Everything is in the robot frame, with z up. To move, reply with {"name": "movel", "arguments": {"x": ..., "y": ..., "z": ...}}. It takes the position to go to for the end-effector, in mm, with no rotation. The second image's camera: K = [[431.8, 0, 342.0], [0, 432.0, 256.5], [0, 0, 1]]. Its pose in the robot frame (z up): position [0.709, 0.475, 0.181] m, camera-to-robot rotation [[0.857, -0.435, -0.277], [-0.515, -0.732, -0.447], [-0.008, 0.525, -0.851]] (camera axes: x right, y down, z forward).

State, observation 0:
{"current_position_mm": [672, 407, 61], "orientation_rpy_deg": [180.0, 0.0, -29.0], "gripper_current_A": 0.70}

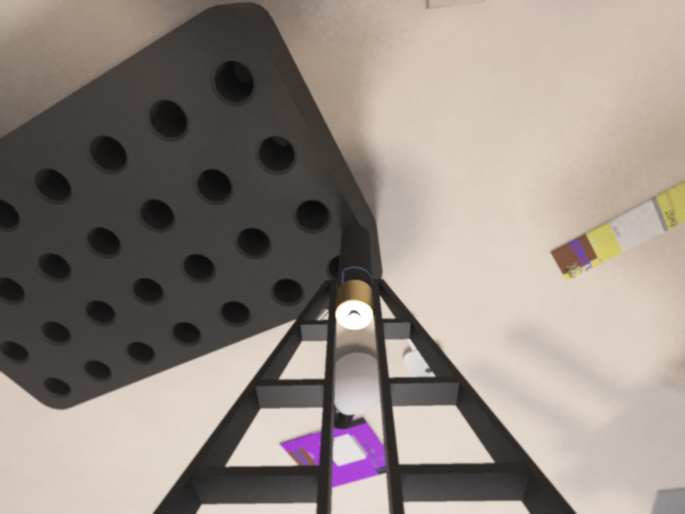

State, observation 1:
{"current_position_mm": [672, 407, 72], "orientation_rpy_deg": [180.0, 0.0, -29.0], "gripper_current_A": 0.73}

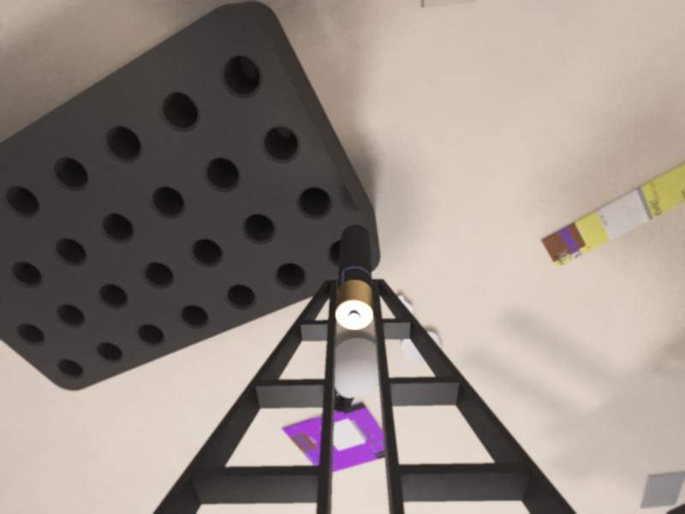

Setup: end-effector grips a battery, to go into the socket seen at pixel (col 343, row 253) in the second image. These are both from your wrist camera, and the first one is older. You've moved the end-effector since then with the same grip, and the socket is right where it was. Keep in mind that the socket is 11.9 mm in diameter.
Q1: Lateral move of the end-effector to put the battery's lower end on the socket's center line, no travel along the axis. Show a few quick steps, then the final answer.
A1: Now at [672, 407, 72]
Move by [-11, -11, 0]
x: 672 - 11 = 661
y: 407 - 11 = 396
z: 72 + 0 = 72
Answer: {"name": "movel", "arguments": {"x": 661, "y": 396, "z": 72}}
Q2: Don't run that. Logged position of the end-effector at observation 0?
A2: [672, 407, 61]
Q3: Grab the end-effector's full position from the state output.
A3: [672, 407, 72]
